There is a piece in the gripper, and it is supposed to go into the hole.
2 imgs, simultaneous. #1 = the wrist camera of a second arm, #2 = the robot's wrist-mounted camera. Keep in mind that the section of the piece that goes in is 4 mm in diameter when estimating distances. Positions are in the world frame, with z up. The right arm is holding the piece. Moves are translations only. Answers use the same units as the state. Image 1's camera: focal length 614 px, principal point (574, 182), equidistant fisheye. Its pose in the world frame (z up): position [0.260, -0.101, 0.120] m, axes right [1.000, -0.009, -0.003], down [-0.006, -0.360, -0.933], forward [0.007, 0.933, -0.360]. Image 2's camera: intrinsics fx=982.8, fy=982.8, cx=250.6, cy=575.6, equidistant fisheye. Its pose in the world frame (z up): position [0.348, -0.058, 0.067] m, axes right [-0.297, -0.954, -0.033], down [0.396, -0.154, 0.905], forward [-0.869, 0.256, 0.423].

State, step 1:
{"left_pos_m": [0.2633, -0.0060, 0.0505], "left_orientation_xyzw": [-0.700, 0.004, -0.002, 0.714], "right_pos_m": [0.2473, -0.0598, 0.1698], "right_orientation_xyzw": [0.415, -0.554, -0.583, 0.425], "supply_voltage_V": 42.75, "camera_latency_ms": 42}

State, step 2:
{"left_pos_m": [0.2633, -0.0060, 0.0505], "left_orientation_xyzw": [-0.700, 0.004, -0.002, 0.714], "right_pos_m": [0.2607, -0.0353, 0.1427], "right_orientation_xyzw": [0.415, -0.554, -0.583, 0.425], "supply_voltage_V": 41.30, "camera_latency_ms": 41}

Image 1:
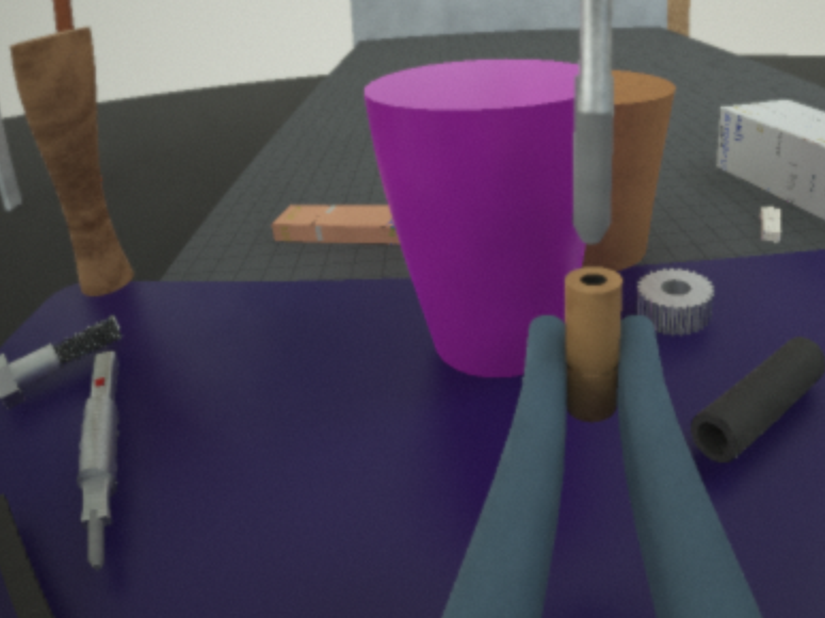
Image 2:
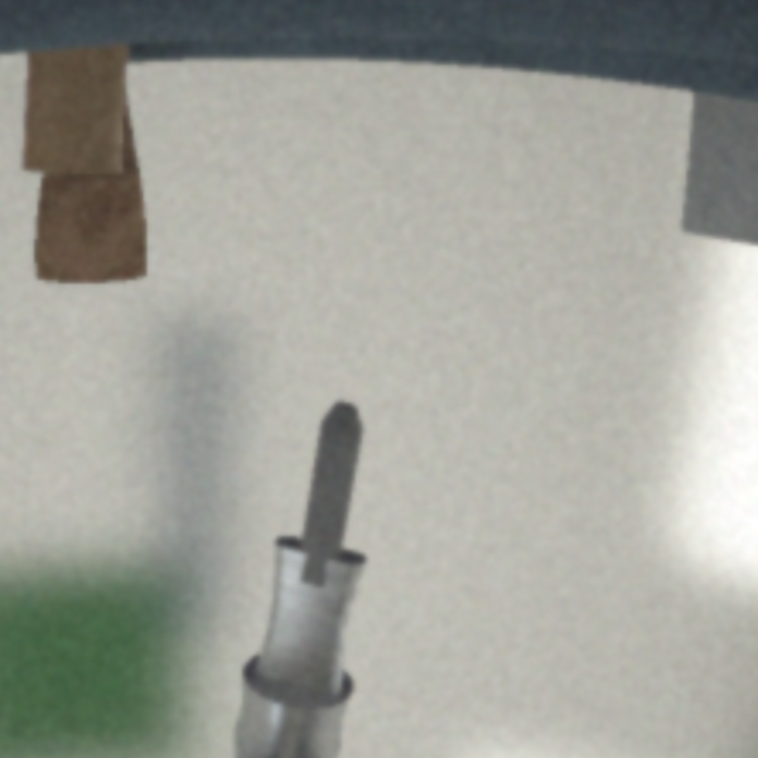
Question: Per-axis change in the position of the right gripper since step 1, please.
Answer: [0.0134, 0.0245, -0.0271]
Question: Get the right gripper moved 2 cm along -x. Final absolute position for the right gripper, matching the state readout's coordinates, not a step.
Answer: [0.2407, -0.0353, 0.1427]
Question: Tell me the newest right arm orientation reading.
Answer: [0.415, -0.554, -0.583, 0.425]
